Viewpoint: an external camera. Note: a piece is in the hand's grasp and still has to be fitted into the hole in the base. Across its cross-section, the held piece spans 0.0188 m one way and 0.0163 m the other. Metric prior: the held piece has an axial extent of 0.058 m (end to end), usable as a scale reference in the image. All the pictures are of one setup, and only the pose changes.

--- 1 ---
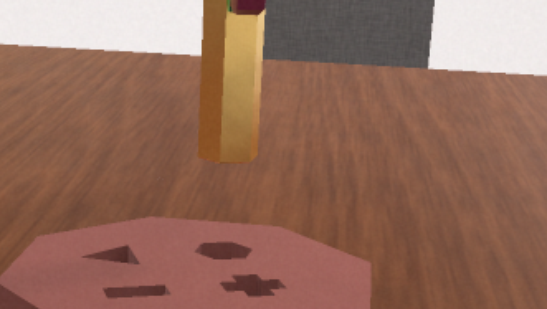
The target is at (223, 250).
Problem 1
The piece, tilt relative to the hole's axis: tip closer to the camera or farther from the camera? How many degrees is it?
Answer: 0 degrees
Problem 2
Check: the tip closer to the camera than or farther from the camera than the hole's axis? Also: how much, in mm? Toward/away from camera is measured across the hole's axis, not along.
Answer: 0 mm
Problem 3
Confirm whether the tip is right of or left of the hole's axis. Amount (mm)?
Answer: 0 mm
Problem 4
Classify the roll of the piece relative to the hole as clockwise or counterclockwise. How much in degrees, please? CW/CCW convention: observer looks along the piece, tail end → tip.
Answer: 0 degrees
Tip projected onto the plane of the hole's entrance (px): (223, 250)
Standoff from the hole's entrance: 30 mm

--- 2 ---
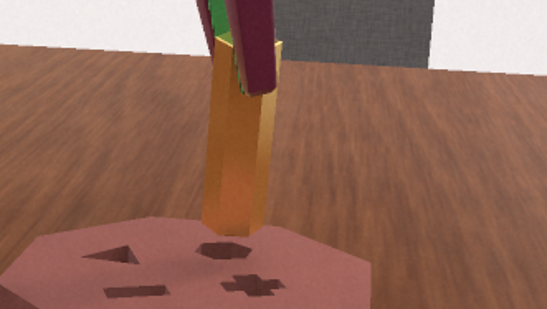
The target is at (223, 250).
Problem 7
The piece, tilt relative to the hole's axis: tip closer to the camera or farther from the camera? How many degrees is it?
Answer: 8 degrees farther
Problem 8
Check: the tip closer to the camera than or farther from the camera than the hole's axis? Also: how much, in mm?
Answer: 9 mm closer
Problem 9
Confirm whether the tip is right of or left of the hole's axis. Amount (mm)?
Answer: 2 mm right
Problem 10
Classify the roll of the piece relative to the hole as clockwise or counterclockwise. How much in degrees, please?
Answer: 14 degrees clockwise
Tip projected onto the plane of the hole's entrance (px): (230, 260)
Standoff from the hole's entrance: 11 mm

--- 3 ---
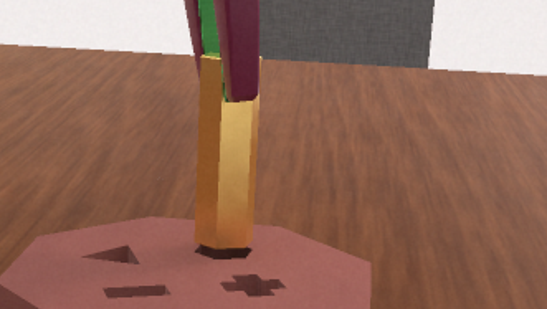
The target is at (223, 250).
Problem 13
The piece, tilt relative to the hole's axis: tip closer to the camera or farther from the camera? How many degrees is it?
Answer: 2 degrees closer
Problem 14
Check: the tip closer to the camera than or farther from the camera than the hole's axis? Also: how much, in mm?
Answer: 0 mm
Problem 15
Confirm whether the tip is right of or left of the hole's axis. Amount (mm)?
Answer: 0 mm
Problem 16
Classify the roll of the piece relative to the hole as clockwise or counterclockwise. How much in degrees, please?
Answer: 0 degrees
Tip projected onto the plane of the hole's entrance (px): (223, 250)
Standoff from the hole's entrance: 3 mm

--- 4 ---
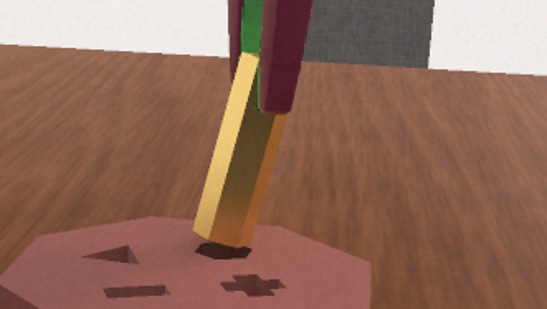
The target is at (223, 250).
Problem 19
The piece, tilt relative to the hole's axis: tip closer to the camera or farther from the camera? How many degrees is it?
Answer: 5 degrees closer
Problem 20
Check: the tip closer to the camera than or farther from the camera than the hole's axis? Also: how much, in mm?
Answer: 3 mm farther
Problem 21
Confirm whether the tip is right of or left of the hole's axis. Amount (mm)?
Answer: 1 mm left
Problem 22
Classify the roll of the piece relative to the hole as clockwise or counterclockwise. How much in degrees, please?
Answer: 13 degrees clockwise
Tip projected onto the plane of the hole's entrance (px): (220, 247)
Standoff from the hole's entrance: 3 mm

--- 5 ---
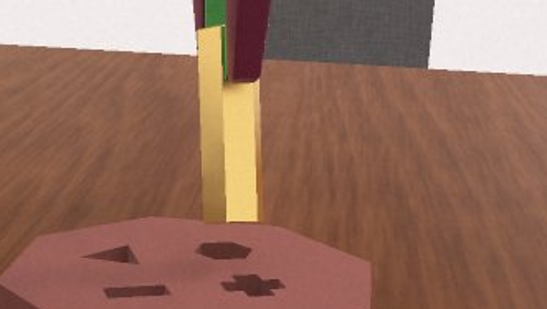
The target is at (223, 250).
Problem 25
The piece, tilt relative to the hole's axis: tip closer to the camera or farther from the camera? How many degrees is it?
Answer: 17 degrees closer
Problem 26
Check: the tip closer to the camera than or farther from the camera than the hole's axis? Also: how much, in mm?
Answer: 12 mm closer
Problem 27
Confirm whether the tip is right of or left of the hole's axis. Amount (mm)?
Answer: 3 mm right
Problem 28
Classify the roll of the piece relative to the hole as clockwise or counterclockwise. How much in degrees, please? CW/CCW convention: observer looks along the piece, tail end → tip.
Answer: 2 degrees counterclockwise
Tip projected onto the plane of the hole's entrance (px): (231, 263)
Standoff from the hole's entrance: 13 mm
